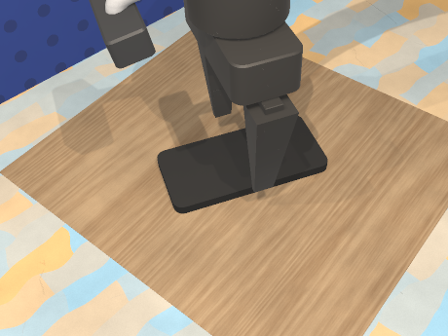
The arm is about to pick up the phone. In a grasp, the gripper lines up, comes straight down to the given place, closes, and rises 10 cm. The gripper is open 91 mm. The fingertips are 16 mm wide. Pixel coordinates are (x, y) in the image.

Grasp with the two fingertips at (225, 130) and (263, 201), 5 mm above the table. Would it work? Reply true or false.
true
